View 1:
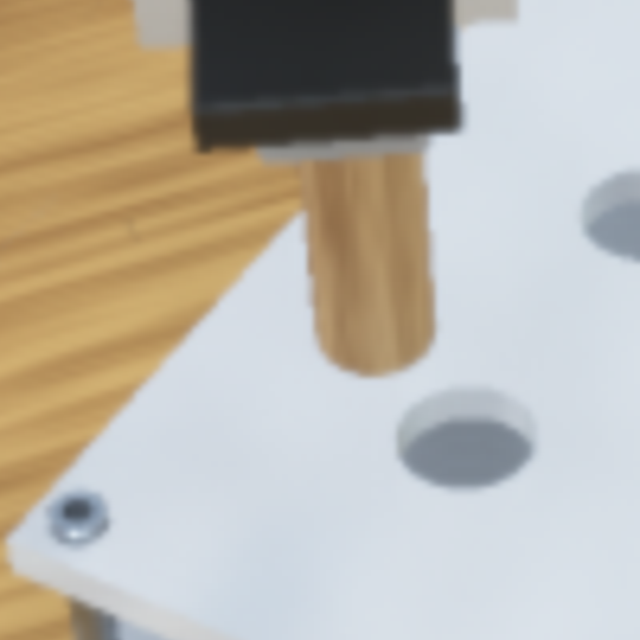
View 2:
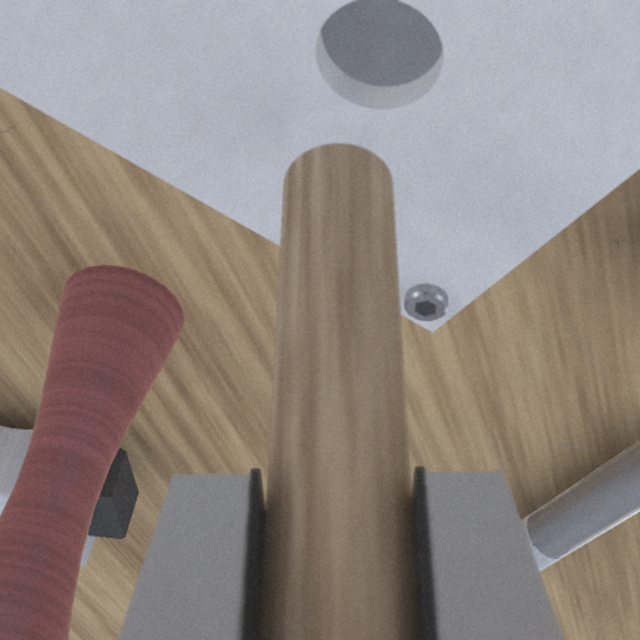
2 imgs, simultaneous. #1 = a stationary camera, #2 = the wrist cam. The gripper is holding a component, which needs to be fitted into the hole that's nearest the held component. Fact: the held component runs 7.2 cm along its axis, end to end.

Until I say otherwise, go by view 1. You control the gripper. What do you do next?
Swing the component's rear end 7 degrees away from the viewer, pivoting on its tip. Move the component 8.9 mm to the right and 3.3 mm toward the viewer. Then push it straight in.
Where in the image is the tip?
[375, 328]
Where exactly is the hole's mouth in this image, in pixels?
[466, 437]
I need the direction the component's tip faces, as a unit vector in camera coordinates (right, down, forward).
[0.04, 0.67, 0.74]
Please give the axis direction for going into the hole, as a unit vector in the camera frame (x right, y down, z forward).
[0.05, 0.76, 0.65]
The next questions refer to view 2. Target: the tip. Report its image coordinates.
[338, 187]
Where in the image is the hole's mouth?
[379, 56]
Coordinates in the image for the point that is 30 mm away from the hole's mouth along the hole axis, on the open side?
[349, 223]
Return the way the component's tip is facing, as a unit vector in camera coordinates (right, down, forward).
[0.01, -0.75, 0.66]
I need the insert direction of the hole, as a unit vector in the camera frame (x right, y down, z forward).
[0.13, -0.75, 0.65]
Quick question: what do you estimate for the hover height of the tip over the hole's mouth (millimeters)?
14.3 mm
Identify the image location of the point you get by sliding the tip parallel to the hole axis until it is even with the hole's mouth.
[352, 114]
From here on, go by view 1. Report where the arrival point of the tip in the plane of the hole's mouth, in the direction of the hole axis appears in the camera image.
[383, 422]
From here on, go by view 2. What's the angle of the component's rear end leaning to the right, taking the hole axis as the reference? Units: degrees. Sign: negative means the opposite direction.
7
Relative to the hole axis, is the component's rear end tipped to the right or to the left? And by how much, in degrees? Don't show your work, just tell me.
right, 7 degrees
